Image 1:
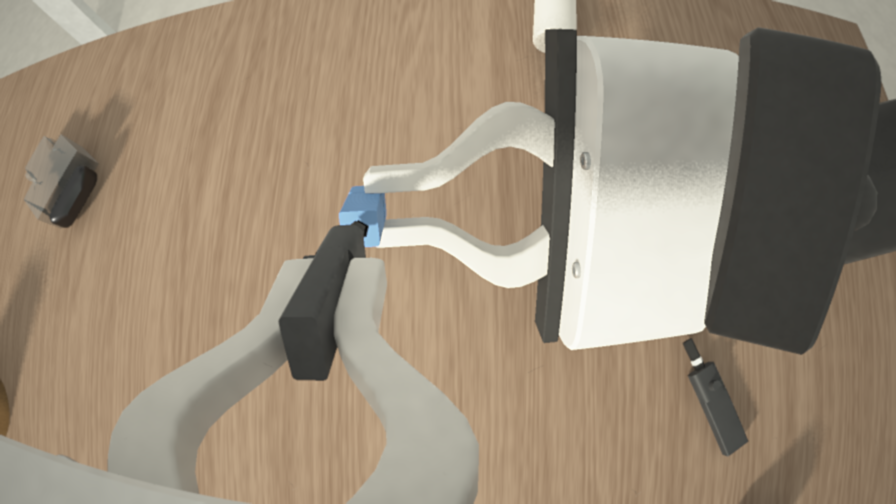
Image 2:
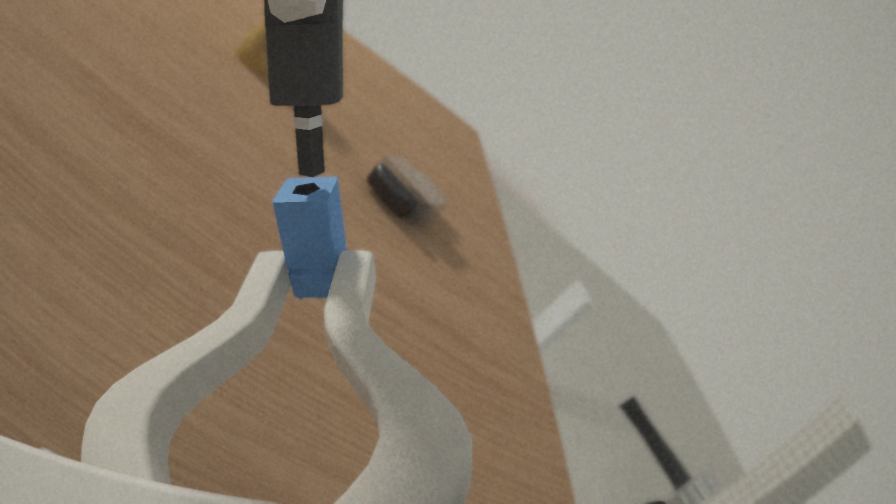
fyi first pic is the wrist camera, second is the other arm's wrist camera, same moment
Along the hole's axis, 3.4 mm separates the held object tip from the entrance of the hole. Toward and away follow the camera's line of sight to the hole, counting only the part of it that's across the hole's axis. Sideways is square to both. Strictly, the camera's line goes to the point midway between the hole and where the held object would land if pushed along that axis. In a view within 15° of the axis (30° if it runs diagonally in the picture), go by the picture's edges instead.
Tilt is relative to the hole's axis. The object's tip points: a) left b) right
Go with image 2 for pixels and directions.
a

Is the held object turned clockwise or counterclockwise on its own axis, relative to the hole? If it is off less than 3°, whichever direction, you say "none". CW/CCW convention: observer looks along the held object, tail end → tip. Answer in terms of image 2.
none

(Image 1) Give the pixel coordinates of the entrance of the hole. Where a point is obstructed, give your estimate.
[359, 229]

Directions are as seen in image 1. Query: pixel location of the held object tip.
[356, 229]

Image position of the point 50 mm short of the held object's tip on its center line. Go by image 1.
[312, 328]

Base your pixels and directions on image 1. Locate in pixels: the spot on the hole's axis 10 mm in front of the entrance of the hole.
[354, 245]

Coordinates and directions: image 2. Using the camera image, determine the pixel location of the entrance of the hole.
[305, 189]

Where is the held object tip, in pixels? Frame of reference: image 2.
[311, 172]

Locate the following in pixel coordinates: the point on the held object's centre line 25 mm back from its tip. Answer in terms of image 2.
[304, 40]

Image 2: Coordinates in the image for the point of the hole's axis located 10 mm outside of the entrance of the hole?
[298, 140]

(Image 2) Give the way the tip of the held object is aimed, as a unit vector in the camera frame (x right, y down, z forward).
[-0.05, 0.84, 0.54]

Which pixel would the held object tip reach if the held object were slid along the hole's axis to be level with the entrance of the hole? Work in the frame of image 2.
[314, 188]

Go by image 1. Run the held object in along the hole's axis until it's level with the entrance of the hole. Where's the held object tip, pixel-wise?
[358, 224]
